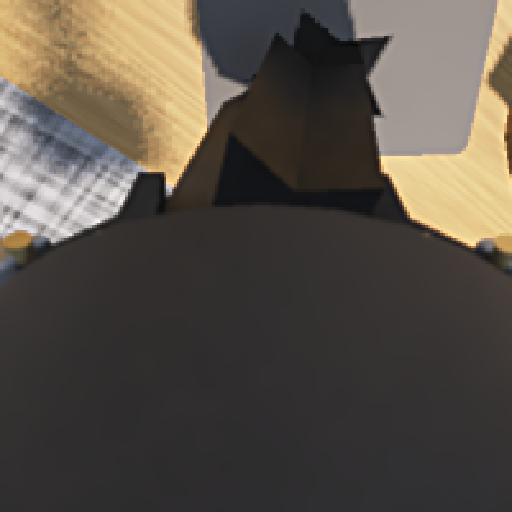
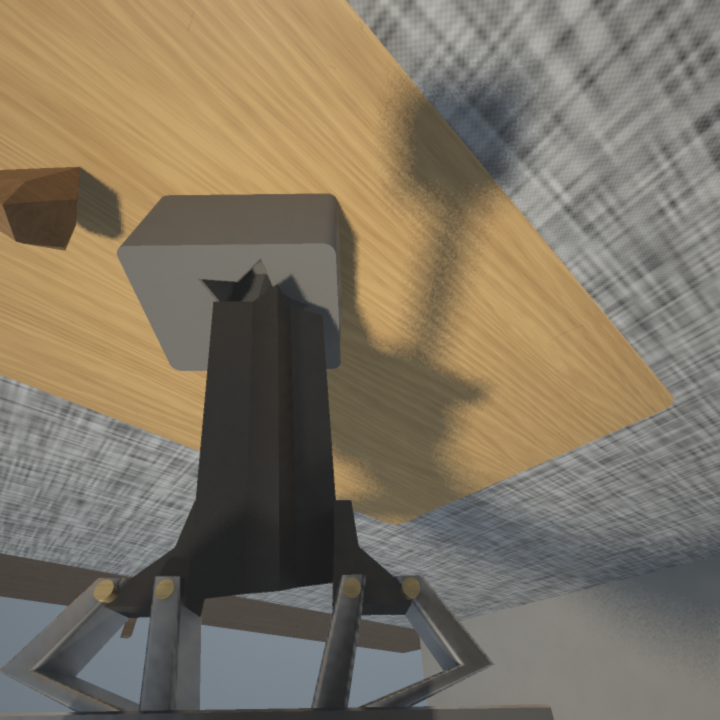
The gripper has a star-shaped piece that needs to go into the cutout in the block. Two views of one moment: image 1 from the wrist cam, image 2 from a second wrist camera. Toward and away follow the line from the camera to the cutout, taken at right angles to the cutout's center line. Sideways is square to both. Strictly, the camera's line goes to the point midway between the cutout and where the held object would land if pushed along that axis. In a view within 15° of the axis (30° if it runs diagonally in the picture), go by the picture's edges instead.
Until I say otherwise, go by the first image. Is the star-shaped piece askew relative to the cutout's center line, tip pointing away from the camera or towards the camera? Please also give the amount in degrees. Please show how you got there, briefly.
If it were straight, the star-shaped piece would be seen about 32° from end-on
It's seen about 15° from end-on
Its rear end leans 32 - 15 = 17° towards the camera, so its tip points away from the camera
Final answer: Away, 17°
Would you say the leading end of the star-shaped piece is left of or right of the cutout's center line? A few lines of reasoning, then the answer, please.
Tip at (298,105), cutout at (324,79)
Gap along the axis ≈ 11.1 mm
Pushed straight in, it lands at (296,86)
Its miss has a component of 28.2 px left
Scale that way ≈ 3.35 px/mm
Offset = 28.2 / 3.35 = 8.4 mm
Final answer: Left
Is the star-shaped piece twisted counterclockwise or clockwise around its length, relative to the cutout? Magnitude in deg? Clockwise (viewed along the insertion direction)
Clockwise, 1°
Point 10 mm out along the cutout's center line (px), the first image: (326,96)
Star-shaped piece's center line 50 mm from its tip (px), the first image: (287,163)
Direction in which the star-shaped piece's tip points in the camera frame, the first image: [0.10, -0.39, 0.92]
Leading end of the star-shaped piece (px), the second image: (267,318)
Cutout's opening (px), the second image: (253,306)
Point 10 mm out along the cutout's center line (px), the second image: (248,321)
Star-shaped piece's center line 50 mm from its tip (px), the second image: (266,439)
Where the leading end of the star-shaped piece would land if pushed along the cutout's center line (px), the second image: (271,302)
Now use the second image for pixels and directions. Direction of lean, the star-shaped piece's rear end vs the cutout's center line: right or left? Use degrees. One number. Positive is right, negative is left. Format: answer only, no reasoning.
+11
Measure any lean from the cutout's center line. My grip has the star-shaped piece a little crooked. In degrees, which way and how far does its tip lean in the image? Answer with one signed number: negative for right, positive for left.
11°
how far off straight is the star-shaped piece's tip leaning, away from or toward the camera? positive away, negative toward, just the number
-14°
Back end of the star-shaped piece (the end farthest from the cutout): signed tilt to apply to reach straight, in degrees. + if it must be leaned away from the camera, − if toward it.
-14°
